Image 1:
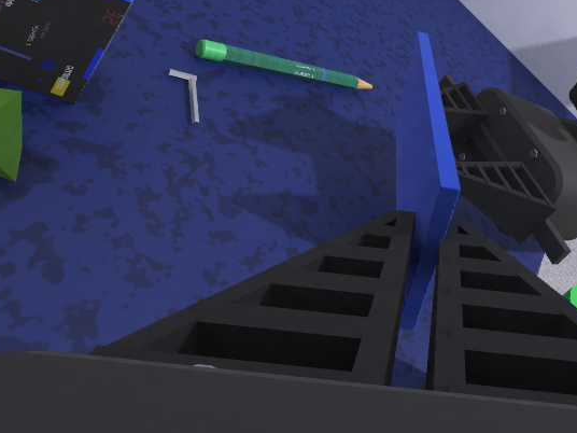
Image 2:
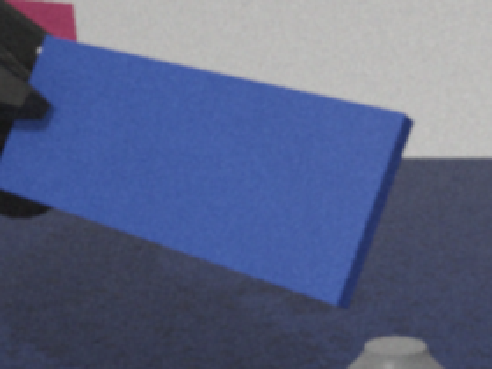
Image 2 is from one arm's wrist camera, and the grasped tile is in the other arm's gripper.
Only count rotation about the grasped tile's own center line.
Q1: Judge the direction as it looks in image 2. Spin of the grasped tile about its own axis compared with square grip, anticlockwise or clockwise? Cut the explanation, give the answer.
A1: anticlockwise
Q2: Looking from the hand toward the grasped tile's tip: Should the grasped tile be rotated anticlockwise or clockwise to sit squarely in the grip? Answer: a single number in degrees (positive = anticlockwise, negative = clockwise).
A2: 9
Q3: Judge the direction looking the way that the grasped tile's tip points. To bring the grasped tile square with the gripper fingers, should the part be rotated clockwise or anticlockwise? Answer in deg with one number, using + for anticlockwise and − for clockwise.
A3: 9
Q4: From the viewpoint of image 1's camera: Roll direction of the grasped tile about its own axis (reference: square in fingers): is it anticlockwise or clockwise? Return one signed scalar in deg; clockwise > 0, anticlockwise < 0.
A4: 9
